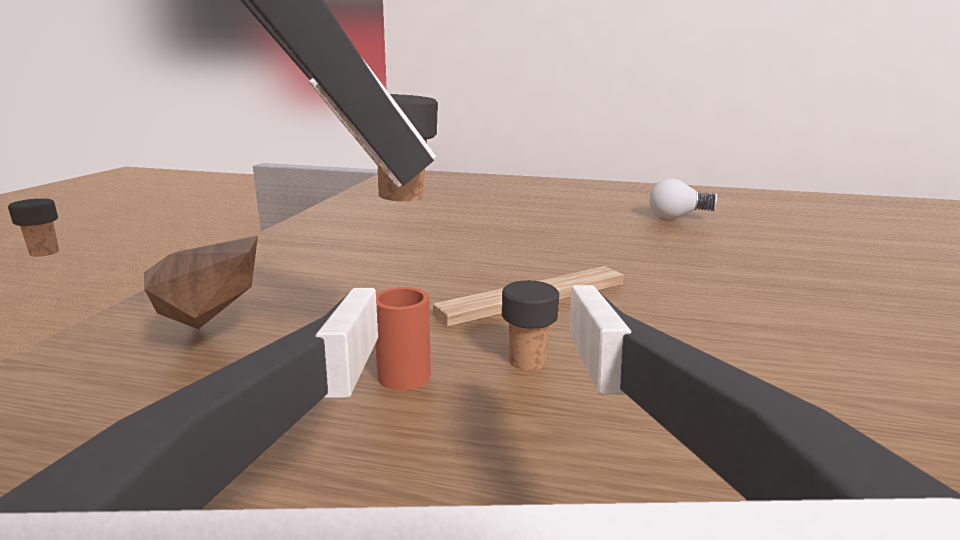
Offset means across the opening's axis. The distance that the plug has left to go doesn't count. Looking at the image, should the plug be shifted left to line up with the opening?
Yes
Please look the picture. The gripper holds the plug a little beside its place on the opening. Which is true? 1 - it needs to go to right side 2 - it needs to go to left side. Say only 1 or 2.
2
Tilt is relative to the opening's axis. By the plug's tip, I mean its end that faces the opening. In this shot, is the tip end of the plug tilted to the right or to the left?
It's tilted to the left.
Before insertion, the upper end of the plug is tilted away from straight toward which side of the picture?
Right
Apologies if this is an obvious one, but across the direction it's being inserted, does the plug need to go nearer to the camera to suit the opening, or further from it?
further
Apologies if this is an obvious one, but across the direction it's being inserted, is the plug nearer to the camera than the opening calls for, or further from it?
nearer
